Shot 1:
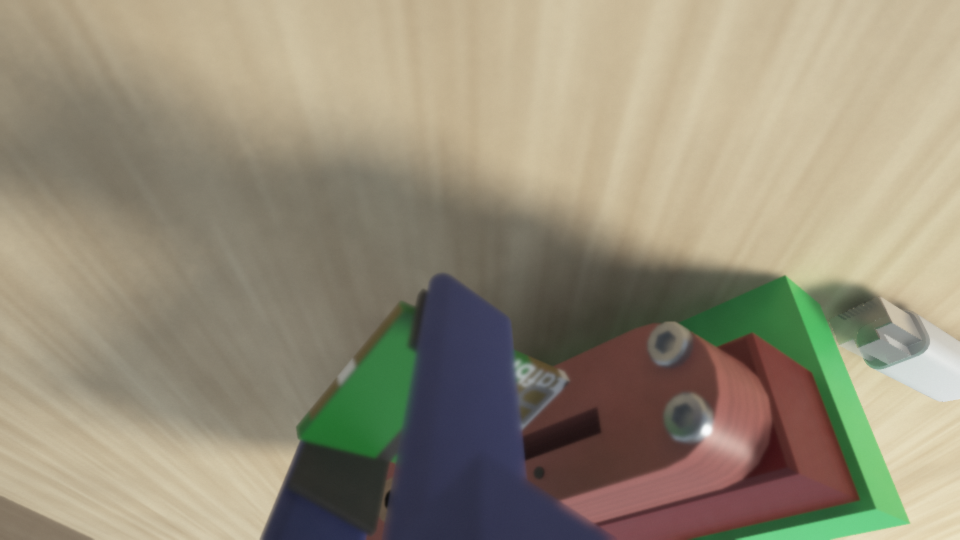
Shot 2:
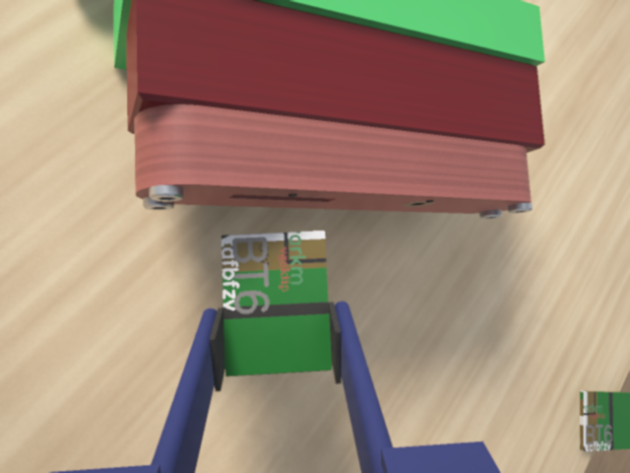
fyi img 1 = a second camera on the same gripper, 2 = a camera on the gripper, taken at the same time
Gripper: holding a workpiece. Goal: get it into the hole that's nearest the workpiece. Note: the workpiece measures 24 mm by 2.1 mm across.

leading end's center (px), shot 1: (517, 428)
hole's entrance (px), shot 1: (536, 443)
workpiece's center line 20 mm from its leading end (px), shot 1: (419, 395)
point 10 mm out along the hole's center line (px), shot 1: (495, 430)
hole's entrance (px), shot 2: (284, 198)
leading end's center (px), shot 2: (273, 233)
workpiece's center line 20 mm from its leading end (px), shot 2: (276, 319)
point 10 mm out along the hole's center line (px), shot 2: (286, 239)
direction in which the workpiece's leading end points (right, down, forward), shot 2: [-0.05, -0.99, 0.10]
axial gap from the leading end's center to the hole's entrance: 8.5 mm
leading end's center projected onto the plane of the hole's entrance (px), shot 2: (271, 197)
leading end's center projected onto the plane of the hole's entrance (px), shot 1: (552, 439)
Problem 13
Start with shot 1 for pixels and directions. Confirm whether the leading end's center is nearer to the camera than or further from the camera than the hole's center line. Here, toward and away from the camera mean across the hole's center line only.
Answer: nearer
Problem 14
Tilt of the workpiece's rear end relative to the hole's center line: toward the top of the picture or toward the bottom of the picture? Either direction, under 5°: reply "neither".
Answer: neither
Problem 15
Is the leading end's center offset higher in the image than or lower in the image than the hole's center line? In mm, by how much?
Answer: higher, 1.3 mm
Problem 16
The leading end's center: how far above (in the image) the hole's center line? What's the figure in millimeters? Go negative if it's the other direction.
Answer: 1.3
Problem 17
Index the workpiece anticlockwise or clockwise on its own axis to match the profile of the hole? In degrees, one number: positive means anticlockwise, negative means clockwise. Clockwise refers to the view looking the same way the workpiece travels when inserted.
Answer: -23
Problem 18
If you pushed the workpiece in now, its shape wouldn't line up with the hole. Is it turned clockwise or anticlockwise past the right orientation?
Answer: It's turned anticlockwise past it.
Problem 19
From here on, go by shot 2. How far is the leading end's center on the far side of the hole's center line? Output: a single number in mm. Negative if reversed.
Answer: -1.6
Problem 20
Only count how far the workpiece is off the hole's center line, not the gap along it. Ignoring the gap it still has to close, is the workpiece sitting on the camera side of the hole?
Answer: Yes
